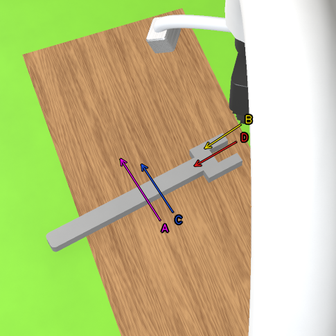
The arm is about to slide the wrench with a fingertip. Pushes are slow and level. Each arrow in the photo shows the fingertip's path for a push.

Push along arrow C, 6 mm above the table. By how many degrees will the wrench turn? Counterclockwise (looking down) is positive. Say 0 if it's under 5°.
24
